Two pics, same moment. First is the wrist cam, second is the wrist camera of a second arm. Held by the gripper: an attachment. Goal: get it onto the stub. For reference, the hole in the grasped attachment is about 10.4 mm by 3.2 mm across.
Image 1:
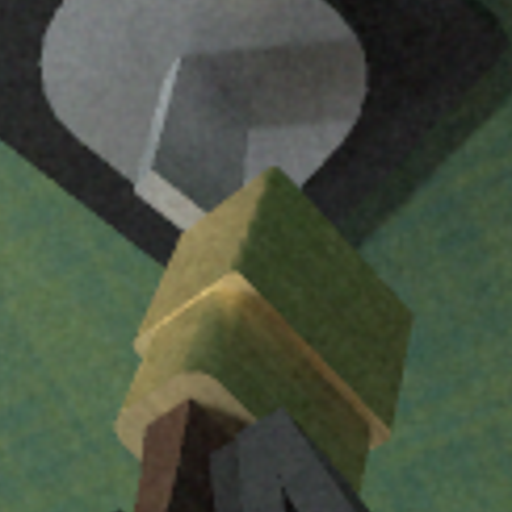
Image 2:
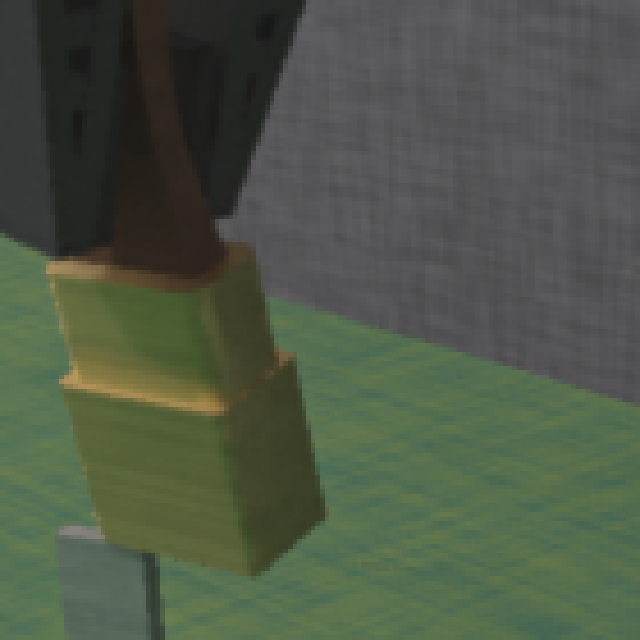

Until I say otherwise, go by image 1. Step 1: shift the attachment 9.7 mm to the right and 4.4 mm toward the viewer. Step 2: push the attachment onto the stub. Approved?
No. That move goes the wrong way. Tilt the attachment's back end 9 degrees to the right and 9 degrees toward the viewer, pivoting on its leading end. Turn it 8 degrees anticlockwise, as seen from its back end. Shift the attachment 9.7 mm to the left and 4.4 mm toward the viewer. Then guide it straight on.
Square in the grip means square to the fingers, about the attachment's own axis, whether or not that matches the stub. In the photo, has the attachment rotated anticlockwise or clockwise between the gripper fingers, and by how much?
It has rotated 6° anticlockwise between the fingers.
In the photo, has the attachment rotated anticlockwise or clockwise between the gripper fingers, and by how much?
It has rotated 6° anticlockwise between the fingers.
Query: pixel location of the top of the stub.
(186, 215)
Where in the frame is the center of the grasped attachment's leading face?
(297, 276)
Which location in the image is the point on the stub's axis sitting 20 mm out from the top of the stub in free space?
(169, 313)
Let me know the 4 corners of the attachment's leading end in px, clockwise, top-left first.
(177, 235), (275, 160), (418, 317), (316, 379)
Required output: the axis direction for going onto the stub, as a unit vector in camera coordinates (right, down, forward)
[0.14, -0.55, 0.82]
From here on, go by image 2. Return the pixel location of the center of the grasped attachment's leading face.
(213, 529)
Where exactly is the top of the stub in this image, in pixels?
(105, 535)
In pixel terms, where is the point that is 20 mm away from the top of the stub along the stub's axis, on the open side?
(86, 326)
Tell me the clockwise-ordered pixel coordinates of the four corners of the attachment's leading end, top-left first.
(98, 542), (174, 480), (331, 516), (256, 582)
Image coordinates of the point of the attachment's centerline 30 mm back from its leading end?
(142, 229)
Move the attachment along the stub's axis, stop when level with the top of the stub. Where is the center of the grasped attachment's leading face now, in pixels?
(214, 542)
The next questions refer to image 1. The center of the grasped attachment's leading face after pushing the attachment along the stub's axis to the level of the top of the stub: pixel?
(297, 270)
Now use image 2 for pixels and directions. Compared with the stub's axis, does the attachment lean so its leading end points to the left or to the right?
right
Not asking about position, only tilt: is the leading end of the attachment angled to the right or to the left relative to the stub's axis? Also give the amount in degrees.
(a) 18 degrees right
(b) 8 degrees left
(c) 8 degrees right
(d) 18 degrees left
c
